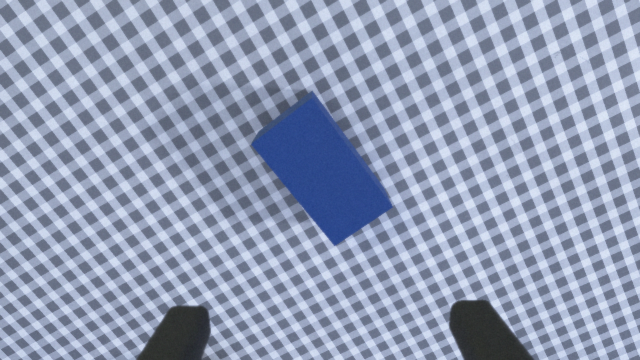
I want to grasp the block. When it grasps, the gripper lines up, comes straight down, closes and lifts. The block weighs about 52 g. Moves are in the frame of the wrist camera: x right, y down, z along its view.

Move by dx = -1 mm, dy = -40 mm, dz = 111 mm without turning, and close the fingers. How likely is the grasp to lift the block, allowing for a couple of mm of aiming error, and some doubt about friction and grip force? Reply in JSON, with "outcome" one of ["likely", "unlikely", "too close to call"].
{"outcome": "likely"}

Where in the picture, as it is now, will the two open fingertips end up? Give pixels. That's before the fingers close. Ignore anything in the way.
(266, 165) and (377, 163)
